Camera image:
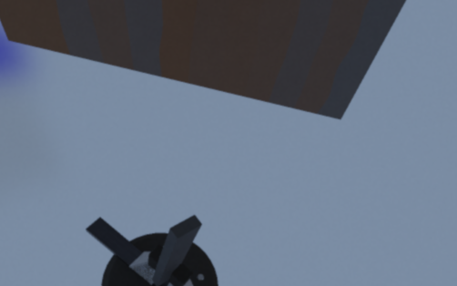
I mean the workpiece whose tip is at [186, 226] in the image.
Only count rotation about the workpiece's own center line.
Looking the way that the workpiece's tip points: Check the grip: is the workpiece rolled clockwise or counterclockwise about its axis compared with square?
counterclockwise

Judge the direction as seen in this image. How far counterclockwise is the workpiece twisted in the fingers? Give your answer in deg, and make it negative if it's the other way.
-14
